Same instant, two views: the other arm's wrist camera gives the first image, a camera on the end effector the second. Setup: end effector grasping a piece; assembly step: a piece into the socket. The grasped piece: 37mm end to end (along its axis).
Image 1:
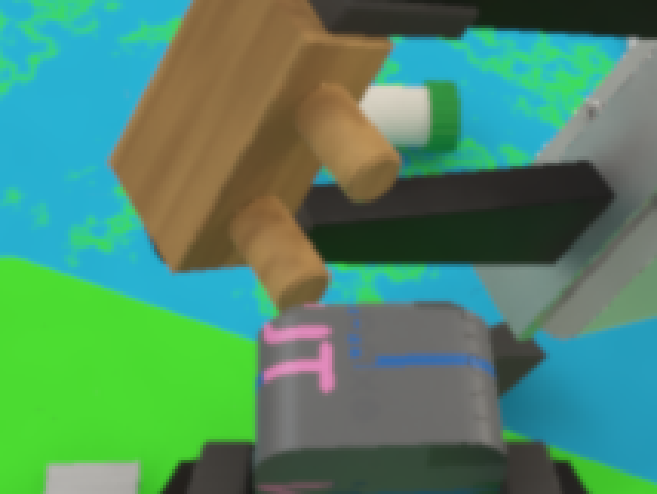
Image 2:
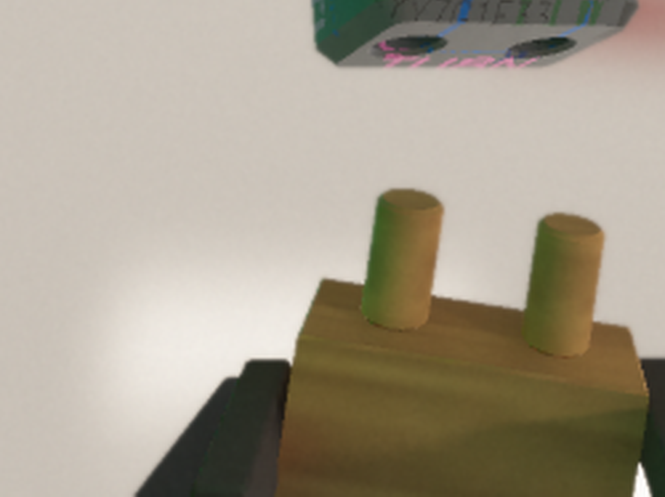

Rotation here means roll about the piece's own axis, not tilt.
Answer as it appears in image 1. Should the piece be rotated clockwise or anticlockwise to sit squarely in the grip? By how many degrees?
anticlockwise, 2°
